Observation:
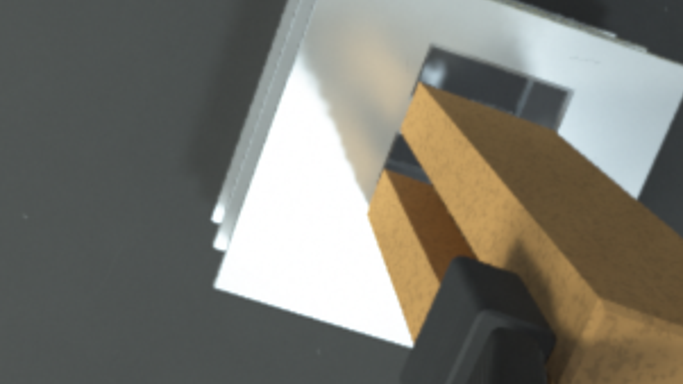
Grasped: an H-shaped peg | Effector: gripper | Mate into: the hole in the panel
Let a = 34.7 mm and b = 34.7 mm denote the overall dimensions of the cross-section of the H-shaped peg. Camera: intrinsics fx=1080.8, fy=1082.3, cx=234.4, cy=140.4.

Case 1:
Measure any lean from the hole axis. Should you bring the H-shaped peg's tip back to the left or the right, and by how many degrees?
The left, 2°
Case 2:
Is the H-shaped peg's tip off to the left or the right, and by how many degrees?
The right, 2°
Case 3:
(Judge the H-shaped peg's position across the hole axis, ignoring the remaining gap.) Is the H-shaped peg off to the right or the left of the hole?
It's off to the left.
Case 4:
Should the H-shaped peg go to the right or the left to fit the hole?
It should go to the right.
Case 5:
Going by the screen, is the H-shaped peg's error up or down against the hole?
The error is down on the screen.
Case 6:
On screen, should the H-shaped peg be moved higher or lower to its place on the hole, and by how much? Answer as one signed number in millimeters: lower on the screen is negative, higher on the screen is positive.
+7.8 mm
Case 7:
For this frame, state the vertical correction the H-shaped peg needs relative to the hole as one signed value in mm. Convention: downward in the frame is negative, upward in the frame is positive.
+7.8 mm
